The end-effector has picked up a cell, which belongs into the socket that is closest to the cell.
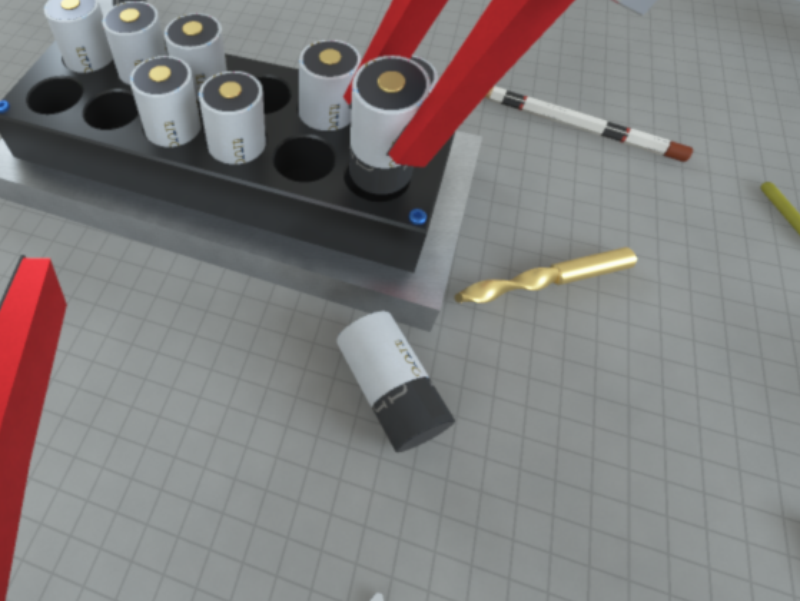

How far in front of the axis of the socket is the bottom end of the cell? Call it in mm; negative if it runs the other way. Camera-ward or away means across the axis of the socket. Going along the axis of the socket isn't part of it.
-1

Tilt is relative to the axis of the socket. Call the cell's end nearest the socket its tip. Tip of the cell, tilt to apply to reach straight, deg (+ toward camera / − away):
7°

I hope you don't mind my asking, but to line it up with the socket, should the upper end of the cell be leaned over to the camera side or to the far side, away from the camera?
Far side

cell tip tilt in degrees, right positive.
2

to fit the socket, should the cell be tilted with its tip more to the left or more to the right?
left
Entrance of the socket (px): (376, 175)
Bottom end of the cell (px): (380, 168)
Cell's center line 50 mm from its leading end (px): (391, 83)
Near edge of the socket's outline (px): (372, 200)
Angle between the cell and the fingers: 37°
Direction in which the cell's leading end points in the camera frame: [0.11, 0.46, 0.88]
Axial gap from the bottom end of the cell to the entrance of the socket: 4 mm
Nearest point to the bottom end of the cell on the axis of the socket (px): (378, 169)
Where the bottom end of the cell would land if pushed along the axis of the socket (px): (379, 174)
